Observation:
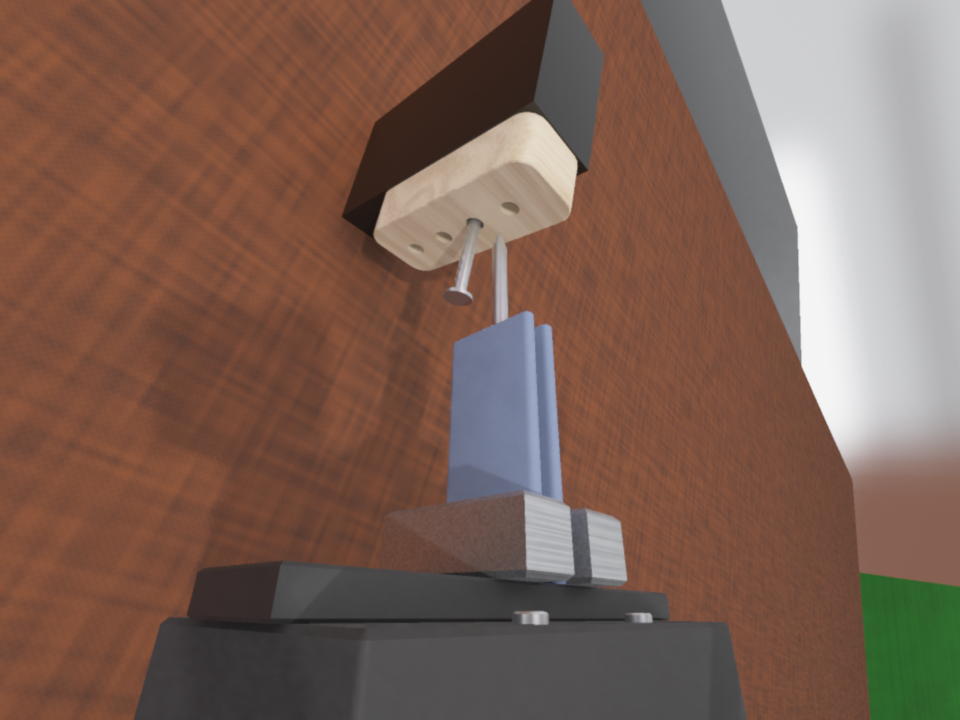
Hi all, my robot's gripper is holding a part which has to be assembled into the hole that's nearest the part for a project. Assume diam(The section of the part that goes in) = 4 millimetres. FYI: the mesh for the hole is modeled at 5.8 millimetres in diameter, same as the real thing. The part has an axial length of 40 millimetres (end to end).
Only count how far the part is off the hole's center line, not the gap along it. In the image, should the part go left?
No

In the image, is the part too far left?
Yes

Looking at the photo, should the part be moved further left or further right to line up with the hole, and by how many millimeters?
Further right, 2 mm

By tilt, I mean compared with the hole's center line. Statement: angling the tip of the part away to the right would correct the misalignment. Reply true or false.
true

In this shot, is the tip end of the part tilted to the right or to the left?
It's tilted to the left.

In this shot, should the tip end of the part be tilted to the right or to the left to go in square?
It should be tilted to the right.

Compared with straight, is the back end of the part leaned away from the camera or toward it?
Toward the camera

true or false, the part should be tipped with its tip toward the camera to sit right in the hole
true

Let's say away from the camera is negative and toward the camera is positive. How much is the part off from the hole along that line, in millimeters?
+4 mm
